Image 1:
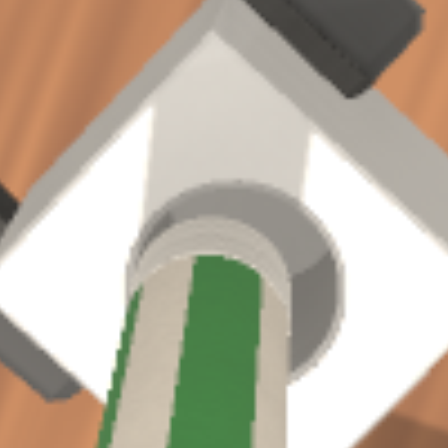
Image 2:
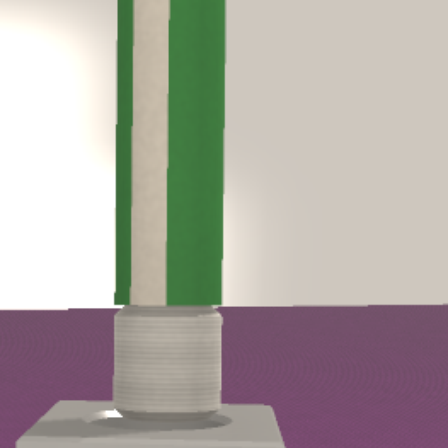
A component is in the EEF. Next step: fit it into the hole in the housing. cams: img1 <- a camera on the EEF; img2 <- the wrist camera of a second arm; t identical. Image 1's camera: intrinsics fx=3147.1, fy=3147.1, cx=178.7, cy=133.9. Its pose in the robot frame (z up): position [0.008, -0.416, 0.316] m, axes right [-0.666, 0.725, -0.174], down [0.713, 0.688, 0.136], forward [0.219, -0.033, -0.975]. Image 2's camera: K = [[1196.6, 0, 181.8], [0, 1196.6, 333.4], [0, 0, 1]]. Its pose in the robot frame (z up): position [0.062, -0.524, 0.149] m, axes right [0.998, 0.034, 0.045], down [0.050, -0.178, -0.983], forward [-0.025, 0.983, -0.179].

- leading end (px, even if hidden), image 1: (211, 290)
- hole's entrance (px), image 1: (235, 290)
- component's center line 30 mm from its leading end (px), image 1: (194, 431)
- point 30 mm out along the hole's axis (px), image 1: (203, 421)
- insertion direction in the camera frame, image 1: [0.08, -0.19, 0.98]
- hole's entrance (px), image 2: (157, 419)
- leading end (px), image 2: (166, 417)
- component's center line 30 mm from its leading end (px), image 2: (170, 98)
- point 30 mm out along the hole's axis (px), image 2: (163, 101)
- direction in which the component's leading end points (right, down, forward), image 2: [-0.01, 1.00, 0.03]
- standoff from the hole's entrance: 0.3 mm
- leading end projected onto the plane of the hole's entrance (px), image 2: (166, 420)
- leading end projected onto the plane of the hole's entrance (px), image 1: (212, 289)
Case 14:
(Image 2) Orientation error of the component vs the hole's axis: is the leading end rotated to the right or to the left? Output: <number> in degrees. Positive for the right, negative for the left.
0
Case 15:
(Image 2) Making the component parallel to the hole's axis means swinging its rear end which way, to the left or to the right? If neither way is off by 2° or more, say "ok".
ok
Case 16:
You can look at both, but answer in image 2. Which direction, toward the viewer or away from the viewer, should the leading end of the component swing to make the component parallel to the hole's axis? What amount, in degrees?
away, 2°
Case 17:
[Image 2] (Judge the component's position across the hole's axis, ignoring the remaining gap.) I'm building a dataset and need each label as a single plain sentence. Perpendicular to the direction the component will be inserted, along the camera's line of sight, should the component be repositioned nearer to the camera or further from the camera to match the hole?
It should be repositioned further from the camera.
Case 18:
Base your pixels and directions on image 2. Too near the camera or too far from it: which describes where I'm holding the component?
Too near the camera.
